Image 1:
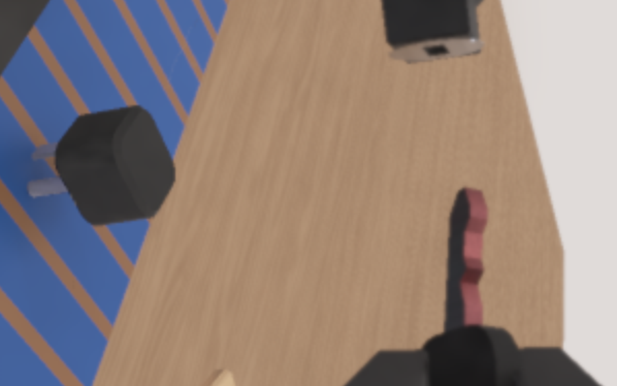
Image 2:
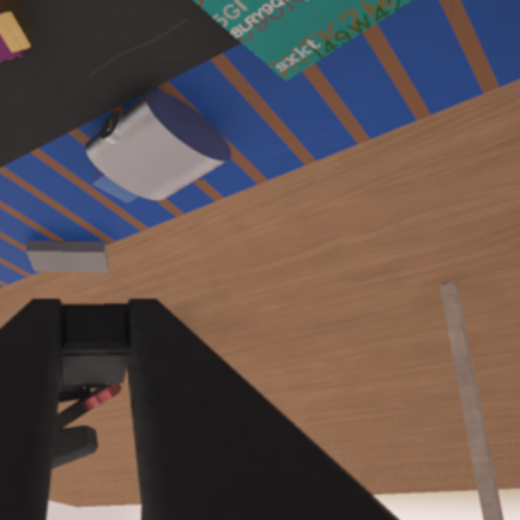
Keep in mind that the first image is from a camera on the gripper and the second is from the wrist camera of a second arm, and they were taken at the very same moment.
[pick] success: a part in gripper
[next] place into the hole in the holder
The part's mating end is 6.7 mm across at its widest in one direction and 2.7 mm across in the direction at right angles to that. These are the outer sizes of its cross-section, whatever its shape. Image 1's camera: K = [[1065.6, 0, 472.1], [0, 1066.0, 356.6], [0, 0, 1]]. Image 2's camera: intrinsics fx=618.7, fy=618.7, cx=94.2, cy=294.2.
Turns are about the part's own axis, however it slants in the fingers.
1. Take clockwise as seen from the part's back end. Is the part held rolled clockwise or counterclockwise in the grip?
Clockwise

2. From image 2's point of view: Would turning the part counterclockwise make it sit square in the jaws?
No

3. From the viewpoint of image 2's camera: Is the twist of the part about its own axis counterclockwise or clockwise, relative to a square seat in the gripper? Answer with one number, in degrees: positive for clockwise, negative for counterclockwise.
-28

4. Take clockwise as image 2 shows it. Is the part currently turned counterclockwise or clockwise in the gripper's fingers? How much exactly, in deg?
Counterclockwise, 28°
